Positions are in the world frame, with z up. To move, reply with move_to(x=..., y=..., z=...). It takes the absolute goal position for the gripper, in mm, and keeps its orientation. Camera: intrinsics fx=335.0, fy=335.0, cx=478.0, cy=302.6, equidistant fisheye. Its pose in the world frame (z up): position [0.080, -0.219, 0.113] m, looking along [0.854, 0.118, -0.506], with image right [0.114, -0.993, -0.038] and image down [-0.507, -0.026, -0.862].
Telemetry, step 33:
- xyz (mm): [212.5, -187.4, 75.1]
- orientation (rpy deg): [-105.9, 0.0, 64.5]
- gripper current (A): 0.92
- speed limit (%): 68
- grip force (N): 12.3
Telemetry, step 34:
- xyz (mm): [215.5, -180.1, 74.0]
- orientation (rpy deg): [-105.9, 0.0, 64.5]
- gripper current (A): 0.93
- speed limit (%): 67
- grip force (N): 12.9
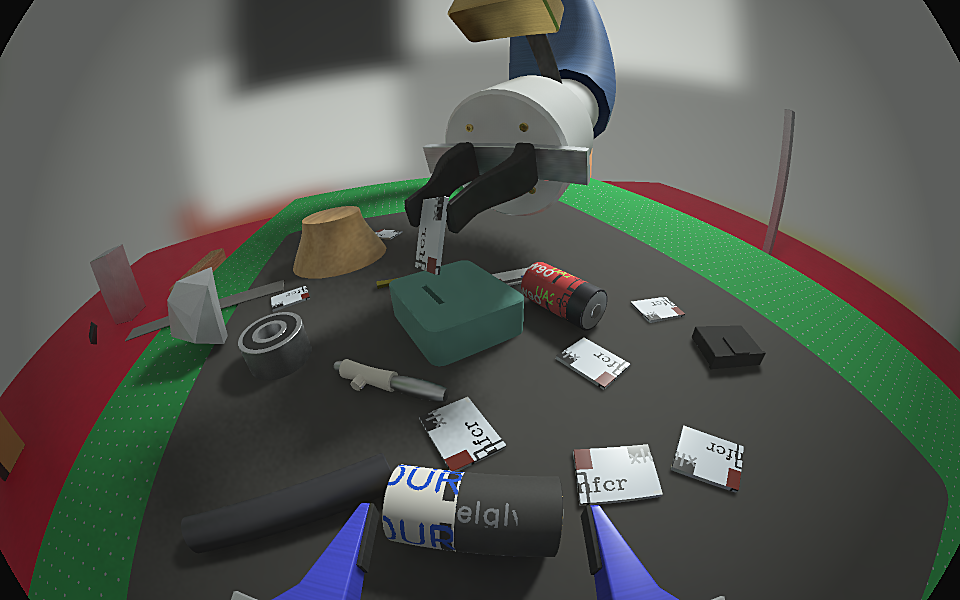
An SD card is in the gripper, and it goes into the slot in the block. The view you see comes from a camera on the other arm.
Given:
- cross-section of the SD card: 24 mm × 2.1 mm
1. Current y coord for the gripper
-180.1 mm
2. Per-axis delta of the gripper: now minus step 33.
[3.0, 7.3, -1.1]
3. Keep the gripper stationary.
move_to(x=215.5, y=-180.1, z=74.0)
